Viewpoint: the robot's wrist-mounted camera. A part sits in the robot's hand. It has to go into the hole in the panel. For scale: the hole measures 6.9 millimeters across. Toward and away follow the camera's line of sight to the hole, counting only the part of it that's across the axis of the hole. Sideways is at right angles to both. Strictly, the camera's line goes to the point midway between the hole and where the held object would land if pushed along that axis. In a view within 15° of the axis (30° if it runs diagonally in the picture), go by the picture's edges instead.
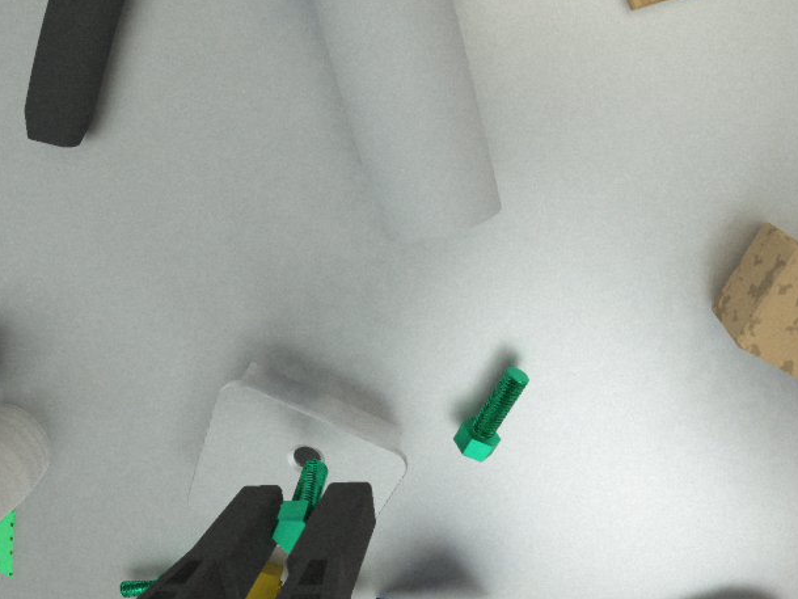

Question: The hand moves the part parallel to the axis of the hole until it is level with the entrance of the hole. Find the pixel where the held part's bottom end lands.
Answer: (322, 450)
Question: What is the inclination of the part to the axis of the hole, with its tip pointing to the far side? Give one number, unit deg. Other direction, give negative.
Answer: 7
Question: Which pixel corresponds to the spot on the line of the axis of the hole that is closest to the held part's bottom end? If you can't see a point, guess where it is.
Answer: (299, 479)
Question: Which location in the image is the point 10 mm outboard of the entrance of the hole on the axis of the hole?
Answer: (297, 487)
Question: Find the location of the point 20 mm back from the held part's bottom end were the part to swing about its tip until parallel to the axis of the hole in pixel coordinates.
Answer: (297, 532)
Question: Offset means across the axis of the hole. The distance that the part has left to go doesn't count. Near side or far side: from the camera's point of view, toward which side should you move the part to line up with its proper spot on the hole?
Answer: Far side
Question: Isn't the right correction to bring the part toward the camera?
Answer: No
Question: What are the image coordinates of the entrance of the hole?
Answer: (306, 459)
